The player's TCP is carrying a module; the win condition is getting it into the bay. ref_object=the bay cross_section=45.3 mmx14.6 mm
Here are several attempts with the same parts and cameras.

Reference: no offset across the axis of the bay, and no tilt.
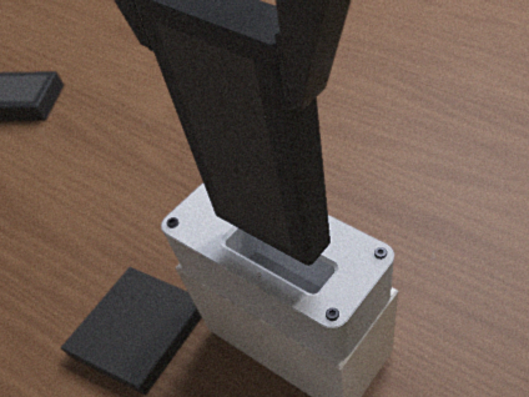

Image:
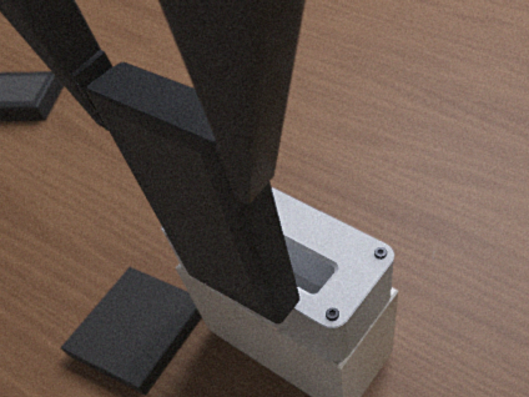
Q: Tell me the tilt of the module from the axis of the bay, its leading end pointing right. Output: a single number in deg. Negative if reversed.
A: 1.3
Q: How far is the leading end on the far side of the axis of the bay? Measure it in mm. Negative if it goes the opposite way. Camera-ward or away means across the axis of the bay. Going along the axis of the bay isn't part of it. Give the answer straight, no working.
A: -11
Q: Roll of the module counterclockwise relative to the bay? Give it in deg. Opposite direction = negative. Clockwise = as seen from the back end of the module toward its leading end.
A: 1.3
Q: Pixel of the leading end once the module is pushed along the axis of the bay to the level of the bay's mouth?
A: (244, 288)
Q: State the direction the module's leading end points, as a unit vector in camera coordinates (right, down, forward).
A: [0.08, 0.54, 0.84]

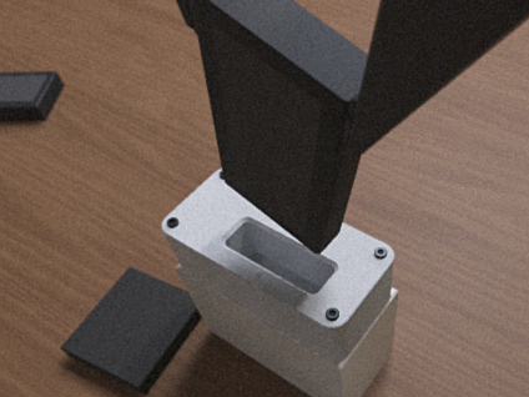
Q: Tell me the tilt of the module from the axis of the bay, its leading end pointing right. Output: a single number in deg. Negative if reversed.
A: -6.0
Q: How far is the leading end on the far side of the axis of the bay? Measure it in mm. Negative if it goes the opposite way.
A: 5
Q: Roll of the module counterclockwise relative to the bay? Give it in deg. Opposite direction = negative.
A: -3.1
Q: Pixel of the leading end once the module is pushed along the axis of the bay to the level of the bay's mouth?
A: (289, 241)
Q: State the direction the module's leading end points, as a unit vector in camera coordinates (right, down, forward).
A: [-0.12, 0.30, 0.95]

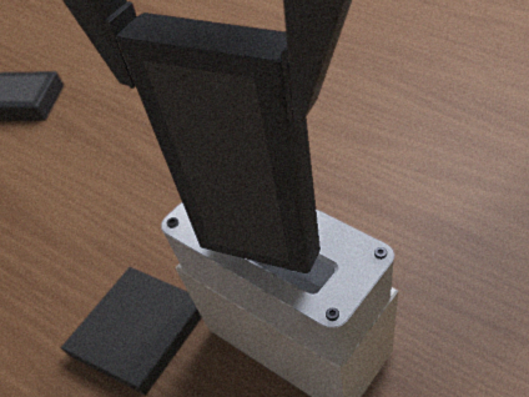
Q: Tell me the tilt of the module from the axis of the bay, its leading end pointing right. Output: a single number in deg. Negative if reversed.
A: -1.3
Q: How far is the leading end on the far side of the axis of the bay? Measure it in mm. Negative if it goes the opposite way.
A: -1
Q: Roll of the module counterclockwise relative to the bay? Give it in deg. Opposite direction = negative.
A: 15.7
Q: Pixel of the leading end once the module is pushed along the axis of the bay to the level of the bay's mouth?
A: (263, 259)
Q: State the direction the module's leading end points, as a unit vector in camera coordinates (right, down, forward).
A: [0.04, 0.58, 0.82]

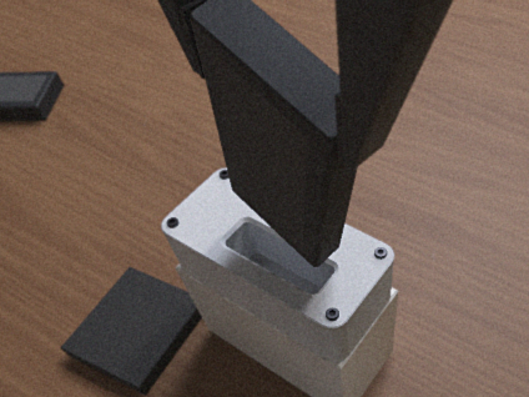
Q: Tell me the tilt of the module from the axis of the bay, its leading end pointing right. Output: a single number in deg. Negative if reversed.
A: -3.7
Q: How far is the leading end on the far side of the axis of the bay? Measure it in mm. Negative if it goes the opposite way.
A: 4
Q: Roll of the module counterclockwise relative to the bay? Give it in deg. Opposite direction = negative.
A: -8.8
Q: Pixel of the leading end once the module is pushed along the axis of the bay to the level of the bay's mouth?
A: (290, 242)
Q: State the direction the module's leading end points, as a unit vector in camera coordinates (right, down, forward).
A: [-0.08, 0.28, 0.96]

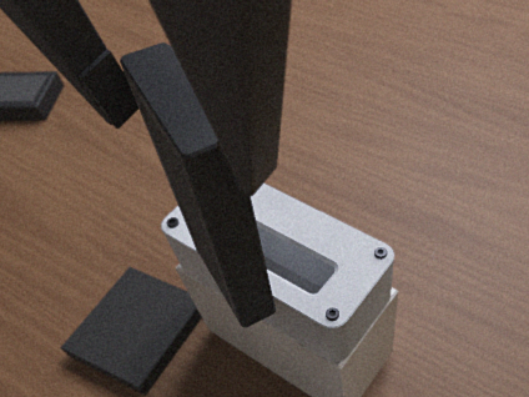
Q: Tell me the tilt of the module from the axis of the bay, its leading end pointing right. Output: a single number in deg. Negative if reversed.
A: -2.1
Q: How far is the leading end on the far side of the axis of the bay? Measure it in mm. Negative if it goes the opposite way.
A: -5
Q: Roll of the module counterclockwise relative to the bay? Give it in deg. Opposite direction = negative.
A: -23.9
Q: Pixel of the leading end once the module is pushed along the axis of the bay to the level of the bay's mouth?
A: (234, 278)
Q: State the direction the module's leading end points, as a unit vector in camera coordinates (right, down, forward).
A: [0.01, 0.53, 0.85]

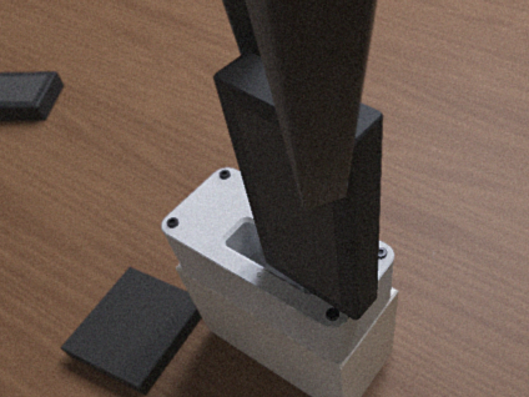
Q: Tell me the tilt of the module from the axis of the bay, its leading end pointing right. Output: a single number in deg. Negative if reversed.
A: 0.0
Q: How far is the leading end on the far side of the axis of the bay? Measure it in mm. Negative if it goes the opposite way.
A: -15
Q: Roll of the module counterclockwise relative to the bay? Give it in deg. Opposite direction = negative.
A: -3.6
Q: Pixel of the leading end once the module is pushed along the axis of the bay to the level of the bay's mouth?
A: (320, 279)
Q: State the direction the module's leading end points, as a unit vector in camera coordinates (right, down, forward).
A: [0.05, 0.53, 0.85]
